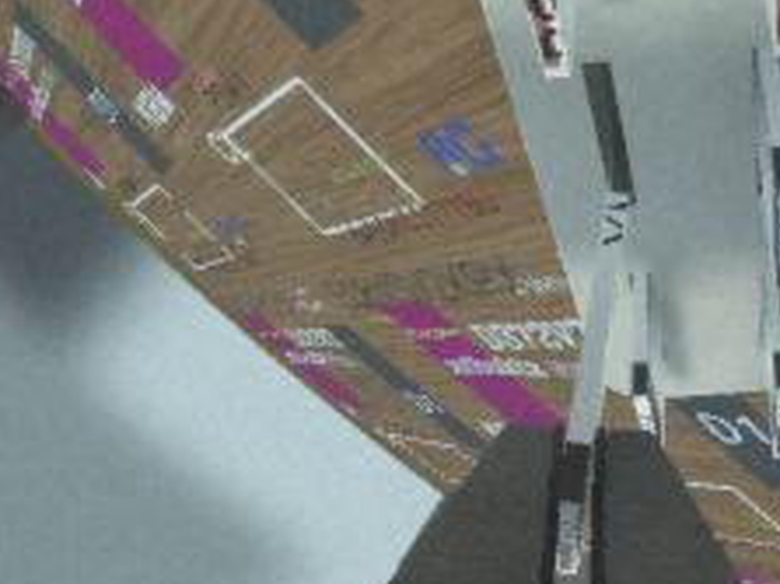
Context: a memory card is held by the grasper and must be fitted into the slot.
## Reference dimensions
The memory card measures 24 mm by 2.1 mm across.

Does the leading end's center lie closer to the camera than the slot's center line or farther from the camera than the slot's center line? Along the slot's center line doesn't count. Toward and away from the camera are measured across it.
Farther

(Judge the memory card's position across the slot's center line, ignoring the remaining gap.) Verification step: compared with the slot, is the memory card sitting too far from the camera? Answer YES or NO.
YES

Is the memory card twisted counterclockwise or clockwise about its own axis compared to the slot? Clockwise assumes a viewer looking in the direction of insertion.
Clockwise

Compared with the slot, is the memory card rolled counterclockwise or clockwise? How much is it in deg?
Clockwise, 11°

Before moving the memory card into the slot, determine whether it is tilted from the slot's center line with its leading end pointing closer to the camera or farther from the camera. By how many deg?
Closer, 1°

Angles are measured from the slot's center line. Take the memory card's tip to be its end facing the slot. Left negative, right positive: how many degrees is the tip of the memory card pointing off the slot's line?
6°

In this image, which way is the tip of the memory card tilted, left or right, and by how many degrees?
Right, 6 degrees
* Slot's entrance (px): (611, 140)
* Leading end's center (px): (611, 259)
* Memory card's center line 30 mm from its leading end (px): (571, 522)
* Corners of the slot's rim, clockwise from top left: (579, 63), (609, 60), (637, 205), (612, 207)
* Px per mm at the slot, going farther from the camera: 5.8
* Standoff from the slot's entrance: 15.3 mm
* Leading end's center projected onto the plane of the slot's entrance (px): (613, 155)
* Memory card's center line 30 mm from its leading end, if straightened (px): (606, 523)
